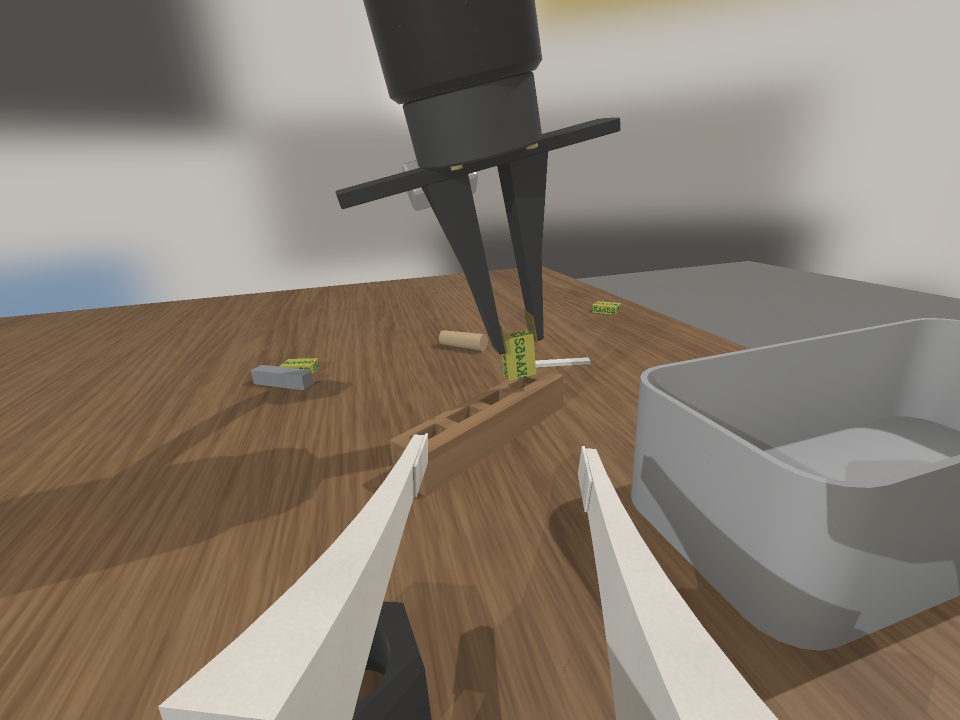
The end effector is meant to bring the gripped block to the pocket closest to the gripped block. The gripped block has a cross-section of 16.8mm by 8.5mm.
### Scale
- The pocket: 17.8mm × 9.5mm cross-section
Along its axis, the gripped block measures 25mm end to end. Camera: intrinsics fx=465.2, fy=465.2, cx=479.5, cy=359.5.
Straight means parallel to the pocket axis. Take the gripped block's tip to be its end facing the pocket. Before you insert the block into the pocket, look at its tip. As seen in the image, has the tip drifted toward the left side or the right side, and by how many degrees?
The right side, 4 degrees

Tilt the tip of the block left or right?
Left

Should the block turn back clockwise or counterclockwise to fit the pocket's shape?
counterclockwise

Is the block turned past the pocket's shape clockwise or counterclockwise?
clockwise

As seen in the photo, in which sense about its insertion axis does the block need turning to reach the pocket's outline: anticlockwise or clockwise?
anticlockwise

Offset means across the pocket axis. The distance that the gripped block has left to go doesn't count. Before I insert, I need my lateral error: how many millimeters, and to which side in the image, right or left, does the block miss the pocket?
1.3 mm, left

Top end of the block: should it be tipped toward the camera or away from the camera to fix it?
away

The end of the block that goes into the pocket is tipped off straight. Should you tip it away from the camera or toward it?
toward

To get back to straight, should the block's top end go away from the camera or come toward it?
Away

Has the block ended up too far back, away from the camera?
No

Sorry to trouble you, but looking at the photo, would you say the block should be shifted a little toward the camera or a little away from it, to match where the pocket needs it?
away

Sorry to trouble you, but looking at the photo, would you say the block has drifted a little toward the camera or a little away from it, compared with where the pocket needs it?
toward
